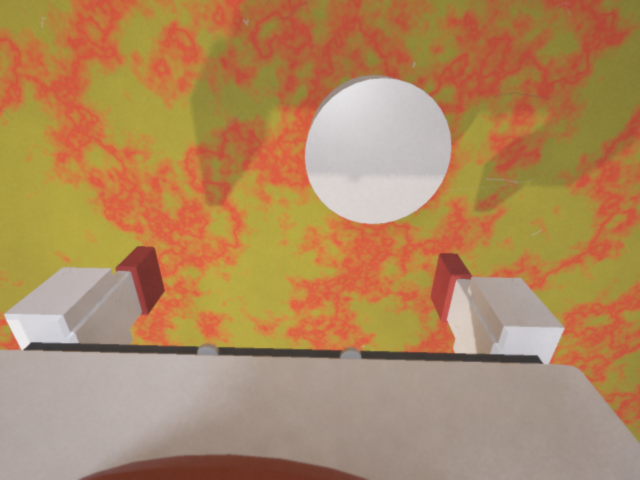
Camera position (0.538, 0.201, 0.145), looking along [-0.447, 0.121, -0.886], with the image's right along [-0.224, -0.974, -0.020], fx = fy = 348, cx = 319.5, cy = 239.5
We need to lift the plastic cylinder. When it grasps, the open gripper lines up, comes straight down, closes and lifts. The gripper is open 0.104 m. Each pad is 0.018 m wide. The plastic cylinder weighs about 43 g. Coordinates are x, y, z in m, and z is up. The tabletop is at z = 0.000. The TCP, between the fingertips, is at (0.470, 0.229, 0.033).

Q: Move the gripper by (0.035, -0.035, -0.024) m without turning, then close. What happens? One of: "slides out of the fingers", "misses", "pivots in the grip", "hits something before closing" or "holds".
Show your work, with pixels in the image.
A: Open fingertips: (231, 145) and (501, 151)
Their height above the table: 0.009 m
Way in: clear.
The fingers overlap it by 0.015 m from their tips.
Width at the pads: 0.049 m
Once gripped, the pads press on it head-on.
Weight: about 43 g
Center of mass: (373, 149), 0.001 m horizontally from the middle of where it's gripped
The pads can hold that.
Answer: holds

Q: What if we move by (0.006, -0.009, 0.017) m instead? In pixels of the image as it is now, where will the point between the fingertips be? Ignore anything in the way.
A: (314, 280)

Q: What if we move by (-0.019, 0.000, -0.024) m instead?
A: (311, 278)

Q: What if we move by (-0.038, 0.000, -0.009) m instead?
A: (319, 331)

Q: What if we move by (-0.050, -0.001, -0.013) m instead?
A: (327, 345)

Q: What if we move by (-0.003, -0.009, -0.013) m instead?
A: (321, 257)

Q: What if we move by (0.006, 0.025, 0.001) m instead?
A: (229, 273)
